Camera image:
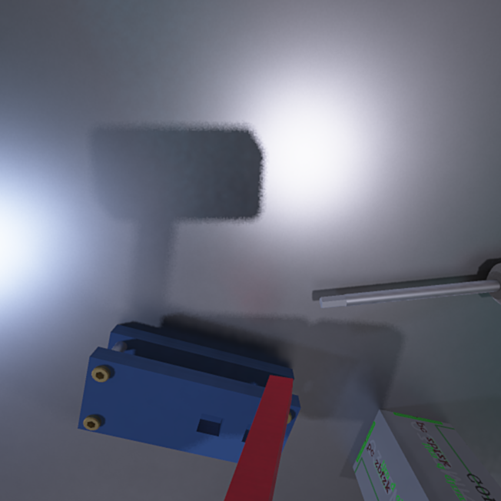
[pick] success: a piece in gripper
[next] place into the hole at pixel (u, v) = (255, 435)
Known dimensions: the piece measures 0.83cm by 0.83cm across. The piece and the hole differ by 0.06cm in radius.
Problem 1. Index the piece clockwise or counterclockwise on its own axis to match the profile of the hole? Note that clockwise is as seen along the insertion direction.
clockwise
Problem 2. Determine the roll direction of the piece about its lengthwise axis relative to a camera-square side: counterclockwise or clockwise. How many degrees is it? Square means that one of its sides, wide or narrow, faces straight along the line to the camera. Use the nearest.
counterclockwise, 10°
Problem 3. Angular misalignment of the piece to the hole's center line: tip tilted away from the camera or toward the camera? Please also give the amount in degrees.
away, 11°
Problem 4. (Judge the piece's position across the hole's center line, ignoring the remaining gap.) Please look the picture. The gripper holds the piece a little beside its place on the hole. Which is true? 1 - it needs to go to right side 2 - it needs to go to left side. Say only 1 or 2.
2
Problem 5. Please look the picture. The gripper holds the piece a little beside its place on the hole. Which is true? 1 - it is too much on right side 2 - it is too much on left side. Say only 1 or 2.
1
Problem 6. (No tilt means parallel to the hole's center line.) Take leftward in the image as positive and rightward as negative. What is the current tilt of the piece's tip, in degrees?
-12°
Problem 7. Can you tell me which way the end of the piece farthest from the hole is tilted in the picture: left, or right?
Left
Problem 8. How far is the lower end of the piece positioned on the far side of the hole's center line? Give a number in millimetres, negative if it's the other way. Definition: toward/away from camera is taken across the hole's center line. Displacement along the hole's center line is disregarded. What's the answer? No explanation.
-29
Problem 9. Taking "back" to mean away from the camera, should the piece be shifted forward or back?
back
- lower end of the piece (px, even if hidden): [280, 387]
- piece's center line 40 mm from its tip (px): [258, 468]
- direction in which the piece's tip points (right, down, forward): [0.21, -0.15, 0.97]
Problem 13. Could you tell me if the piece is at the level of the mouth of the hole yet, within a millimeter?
no
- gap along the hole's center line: 8 mm
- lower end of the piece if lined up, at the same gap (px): [256, 451]
